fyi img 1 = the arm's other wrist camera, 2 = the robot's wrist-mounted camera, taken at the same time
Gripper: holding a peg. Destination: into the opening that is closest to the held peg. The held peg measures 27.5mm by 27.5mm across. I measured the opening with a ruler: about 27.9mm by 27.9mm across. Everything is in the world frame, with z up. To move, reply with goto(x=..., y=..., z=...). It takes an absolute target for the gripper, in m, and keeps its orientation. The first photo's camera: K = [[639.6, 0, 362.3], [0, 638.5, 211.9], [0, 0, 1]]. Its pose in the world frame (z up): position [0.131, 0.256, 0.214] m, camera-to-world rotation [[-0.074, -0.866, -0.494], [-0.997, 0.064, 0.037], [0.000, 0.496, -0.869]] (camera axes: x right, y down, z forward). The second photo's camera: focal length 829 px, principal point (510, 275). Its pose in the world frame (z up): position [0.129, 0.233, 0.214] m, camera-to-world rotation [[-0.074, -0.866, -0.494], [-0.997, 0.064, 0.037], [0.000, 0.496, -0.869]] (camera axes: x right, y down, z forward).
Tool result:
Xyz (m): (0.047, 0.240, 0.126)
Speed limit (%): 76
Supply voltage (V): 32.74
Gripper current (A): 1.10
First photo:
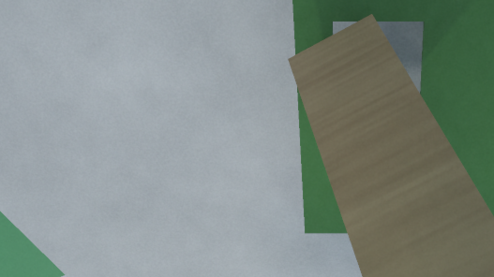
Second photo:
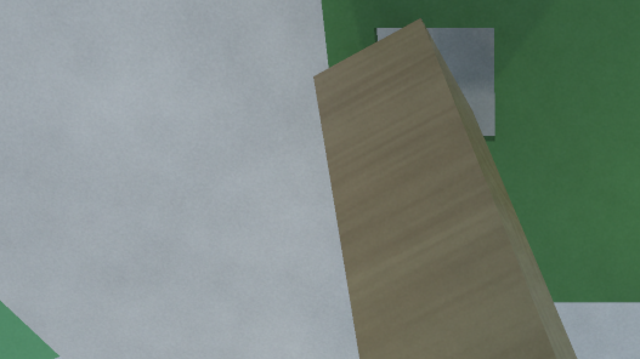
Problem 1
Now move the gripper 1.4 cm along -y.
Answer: goto(x=0.047, y=0.226, z=0.126)
